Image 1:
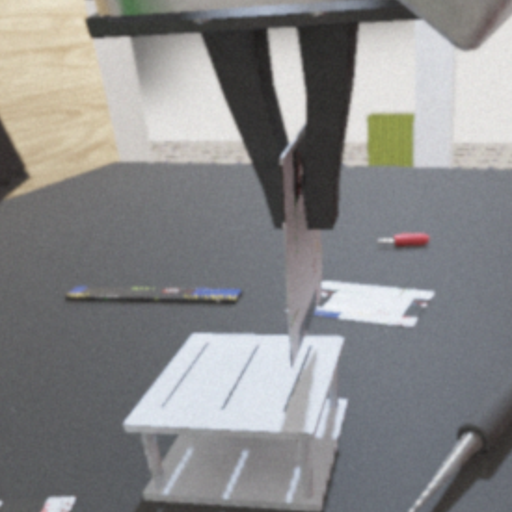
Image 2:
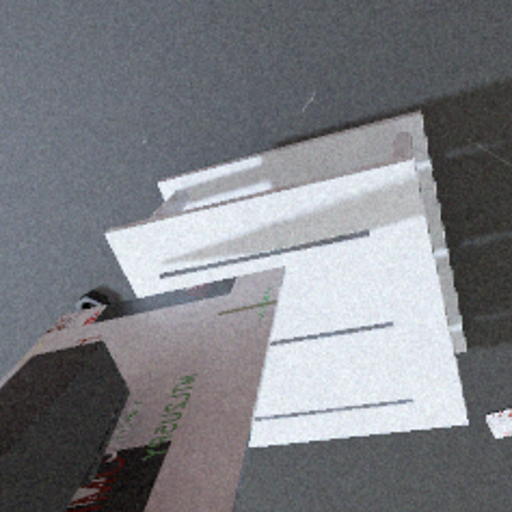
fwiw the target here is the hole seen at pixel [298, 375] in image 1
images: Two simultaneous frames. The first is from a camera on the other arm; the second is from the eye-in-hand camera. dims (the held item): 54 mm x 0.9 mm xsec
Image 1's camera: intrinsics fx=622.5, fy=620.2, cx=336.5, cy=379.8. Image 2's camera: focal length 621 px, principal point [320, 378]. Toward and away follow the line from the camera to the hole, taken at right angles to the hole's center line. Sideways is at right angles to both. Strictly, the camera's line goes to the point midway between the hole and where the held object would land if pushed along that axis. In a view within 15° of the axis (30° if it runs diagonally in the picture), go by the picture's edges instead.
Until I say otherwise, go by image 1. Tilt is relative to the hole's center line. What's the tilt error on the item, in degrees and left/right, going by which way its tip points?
3° left
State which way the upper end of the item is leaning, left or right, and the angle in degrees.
Right, 3 degrees
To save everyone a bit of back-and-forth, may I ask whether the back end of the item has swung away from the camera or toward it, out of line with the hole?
Toward
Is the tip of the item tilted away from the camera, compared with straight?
Yes
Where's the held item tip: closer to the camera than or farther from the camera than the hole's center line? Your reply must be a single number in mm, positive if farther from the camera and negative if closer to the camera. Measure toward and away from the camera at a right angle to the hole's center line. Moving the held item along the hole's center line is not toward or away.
17.1
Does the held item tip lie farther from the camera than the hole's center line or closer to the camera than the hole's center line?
farther
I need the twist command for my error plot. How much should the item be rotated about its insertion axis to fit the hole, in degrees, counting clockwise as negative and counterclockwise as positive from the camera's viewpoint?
3°
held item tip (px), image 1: [307, 329]
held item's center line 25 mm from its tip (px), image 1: [306, 279]
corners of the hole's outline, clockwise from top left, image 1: [309, 346], [312, 346], [286, 410], [282, 410]
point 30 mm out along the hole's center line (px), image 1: [292, 310]
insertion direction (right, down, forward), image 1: [0.05, 0.86, 0.51]
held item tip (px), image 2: [172, 292]
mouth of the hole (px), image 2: [258, 256]
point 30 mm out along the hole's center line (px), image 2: [221, 323]
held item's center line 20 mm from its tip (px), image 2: [149, 329]
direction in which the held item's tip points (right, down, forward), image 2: [0.02, -0.50, 0.87]
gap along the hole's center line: 12.9 mm
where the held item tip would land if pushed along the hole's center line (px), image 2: [190, 265]
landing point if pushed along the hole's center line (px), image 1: [309, 355]
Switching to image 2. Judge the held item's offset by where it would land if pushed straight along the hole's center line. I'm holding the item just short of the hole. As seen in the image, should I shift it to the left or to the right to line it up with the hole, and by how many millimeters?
To the right, 12.3 mm
